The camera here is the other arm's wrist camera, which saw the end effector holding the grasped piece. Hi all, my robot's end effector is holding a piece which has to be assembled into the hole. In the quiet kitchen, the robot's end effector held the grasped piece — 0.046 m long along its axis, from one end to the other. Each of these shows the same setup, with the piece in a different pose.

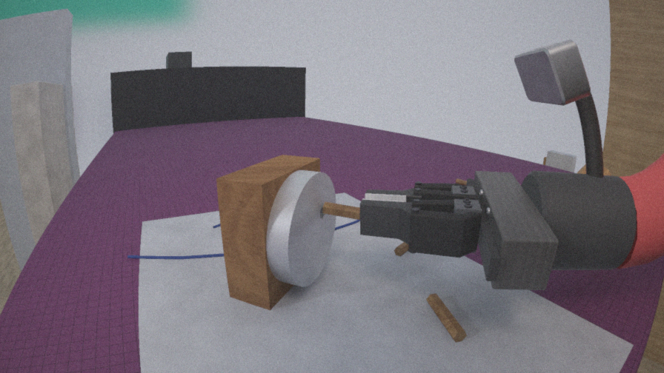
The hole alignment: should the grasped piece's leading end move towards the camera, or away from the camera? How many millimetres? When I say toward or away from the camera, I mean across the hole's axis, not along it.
1.4 mm away
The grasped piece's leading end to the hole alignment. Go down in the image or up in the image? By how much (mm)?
3.8 mm down
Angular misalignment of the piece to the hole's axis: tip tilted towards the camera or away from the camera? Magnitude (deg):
1 deg towards
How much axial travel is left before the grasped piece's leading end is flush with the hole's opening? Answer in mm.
1.7 mm

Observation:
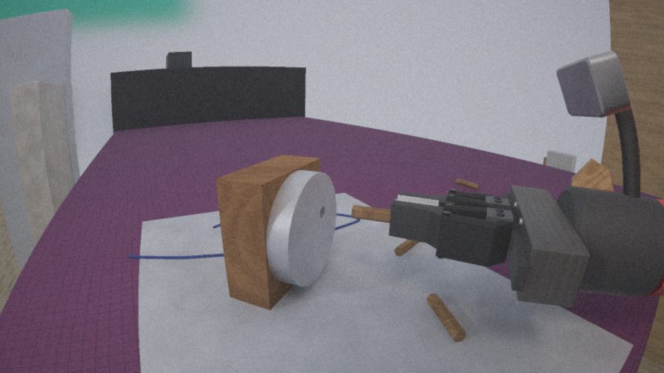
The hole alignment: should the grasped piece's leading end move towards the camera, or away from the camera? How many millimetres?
2.4 mm away
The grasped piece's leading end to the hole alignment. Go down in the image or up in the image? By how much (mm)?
4.3 mm down
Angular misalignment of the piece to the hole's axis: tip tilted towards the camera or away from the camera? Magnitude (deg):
3 deg towards
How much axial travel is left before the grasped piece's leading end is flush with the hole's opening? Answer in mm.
24.3 mm

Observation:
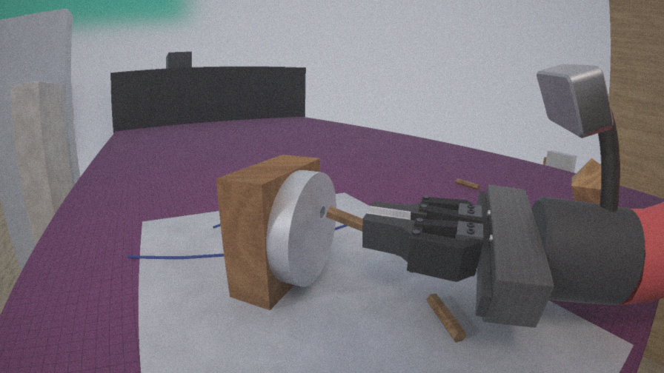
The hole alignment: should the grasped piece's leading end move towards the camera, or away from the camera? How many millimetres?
4.5 mm away
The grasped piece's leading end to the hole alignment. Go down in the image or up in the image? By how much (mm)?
1.3 mm down
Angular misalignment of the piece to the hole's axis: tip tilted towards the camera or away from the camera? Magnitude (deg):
8 deg towards
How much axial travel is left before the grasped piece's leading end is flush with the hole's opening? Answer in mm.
6.3 mm

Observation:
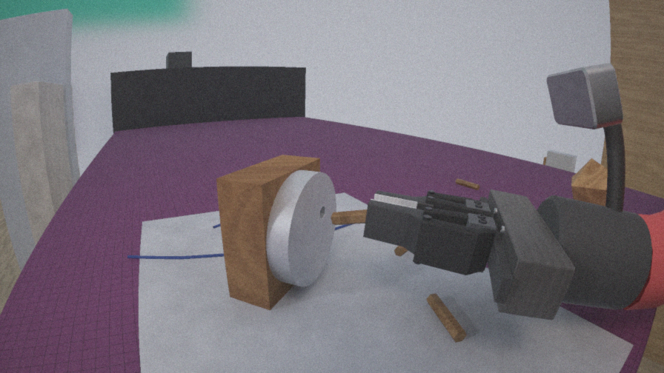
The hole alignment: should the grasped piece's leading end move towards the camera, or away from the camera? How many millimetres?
6.5 mm away
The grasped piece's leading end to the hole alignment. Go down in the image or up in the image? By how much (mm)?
3.2 mm up
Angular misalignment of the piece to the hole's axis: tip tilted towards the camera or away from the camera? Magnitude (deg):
15 deg away
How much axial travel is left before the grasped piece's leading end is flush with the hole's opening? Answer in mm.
12.4 mm
